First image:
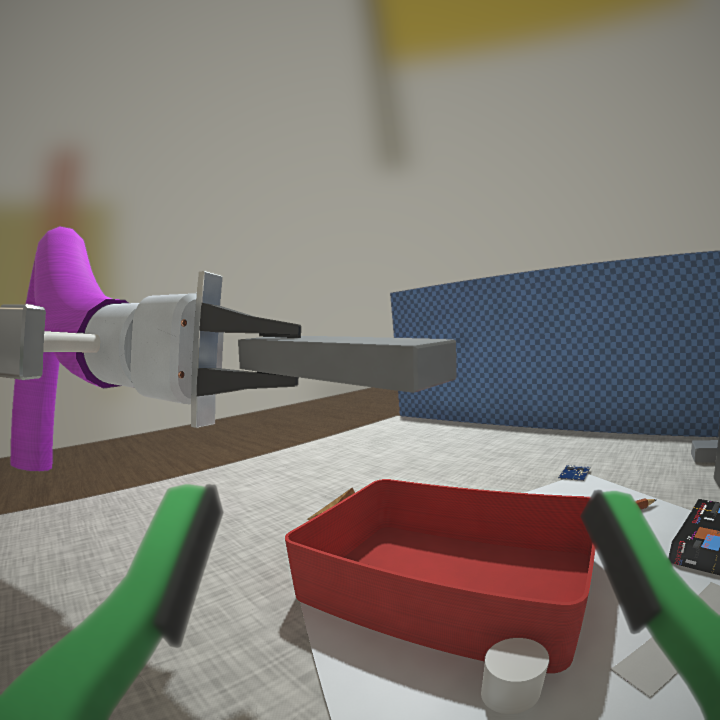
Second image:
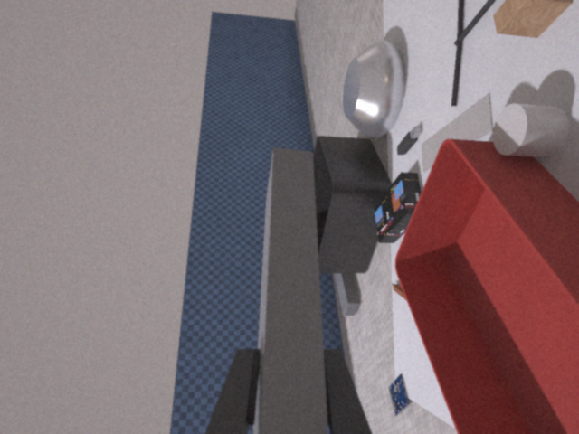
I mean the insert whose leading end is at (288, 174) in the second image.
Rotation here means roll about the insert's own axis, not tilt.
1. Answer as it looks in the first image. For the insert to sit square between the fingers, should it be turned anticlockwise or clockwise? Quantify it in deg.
8° clockwise

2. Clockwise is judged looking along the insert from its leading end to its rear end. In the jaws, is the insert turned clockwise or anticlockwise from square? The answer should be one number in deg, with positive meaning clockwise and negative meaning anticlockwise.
-8

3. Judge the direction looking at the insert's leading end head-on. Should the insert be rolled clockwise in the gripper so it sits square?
Yes

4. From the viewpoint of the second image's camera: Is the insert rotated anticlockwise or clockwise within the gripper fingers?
Clockwise
